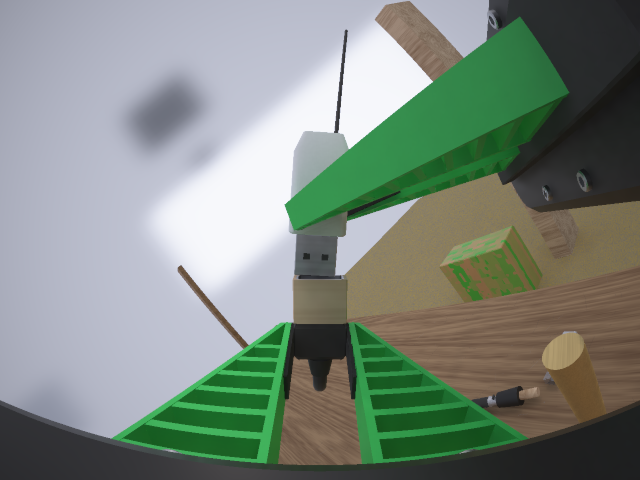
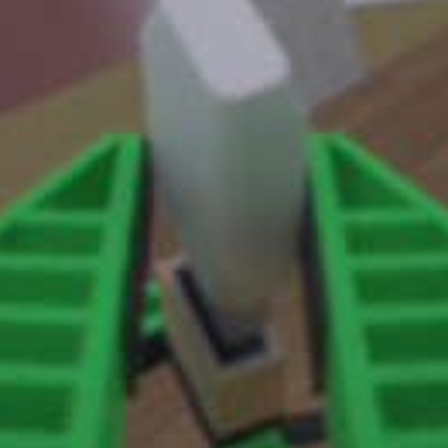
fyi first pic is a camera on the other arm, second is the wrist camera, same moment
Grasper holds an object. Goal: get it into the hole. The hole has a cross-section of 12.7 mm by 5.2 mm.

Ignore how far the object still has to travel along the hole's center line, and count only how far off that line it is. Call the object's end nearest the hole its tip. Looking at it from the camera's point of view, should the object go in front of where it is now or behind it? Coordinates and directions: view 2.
front
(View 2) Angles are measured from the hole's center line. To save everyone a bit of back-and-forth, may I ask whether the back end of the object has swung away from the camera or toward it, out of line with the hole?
Toward
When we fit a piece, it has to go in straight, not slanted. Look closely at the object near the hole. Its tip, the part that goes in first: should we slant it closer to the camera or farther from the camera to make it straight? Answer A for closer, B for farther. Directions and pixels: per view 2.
A
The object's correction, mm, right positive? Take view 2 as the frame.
-0.6 mm
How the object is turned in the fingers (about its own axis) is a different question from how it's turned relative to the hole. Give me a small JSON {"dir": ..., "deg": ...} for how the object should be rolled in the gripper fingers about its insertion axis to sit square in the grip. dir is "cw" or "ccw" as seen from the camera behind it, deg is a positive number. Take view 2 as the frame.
{"dir": "cw", "deg": 25}
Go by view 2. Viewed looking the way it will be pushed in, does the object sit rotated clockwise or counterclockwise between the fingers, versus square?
counterclockwise
